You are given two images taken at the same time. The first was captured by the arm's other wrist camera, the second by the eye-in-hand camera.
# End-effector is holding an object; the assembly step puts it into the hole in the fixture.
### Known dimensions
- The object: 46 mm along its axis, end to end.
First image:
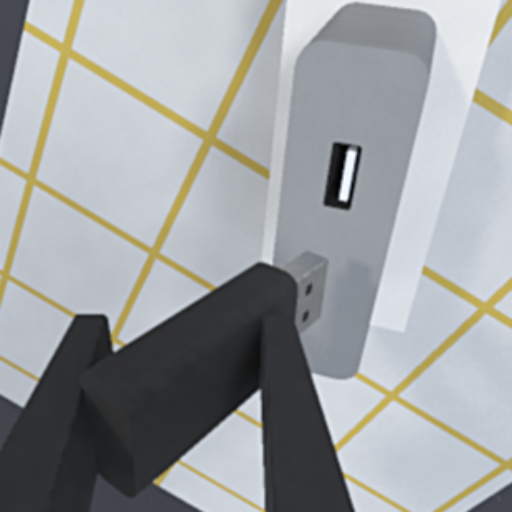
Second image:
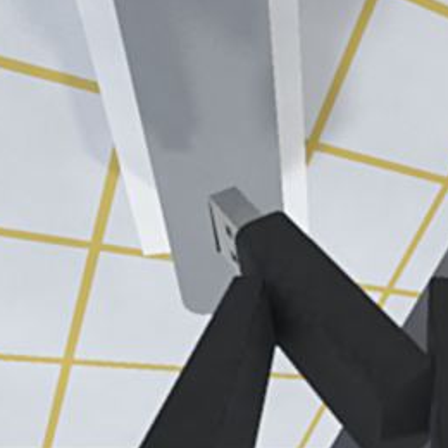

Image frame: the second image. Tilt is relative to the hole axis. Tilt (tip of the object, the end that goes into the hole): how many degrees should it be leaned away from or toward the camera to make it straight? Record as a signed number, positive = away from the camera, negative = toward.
2°
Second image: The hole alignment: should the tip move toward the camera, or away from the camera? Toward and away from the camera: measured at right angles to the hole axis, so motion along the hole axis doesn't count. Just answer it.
away
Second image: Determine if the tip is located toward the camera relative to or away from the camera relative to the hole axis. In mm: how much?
toward, 13 mm
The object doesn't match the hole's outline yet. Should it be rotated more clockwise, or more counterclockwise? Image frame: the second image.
It should be rotated more clockwise.
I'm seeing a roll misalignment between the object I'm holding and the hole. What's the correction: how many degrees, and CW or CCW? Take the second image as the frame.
3° CW
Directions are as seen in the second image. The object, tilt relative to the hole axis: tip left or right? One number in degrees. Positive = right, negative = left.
-21
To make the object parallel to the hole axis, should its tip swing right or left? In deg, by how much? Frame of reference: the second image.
right, 21°
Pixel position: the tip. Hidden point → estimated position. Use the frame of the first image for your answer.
(314, 284)
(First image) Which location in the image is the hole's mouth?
(341, 177)
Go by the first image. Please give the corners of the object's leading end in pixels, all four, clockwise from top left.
(306, 249), (329, 258), (321, 317), (299, 307)
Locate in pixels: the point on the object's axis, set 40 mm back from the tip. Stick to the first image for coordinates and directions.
(145, 410)
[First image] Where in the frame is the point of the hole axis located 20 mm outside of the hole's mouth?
(321, 229)
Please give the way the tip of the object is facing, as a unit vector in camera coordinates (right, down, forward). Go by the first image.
[0.61, -0.41, 0.68]
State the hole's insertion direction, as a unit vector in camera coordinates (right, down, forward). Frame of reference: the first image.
[0.29, -0.55, 0.78]
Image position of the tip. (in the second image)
(227, 219)
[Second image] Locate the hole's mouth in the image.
(227, 225)
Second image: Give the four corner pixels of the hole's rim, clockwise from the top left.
(208, 199), (238, 196), (245, 249), (217, 253)
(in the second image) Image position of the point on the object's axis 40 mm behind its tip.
(378, 388)
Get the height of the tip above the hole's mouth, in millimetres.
16 mm
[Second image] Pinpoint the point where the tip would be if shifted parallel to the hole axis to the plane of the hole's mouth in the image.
(219, 166)
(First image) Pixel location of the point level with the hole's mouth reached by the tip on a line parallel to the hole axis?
(330, 238)
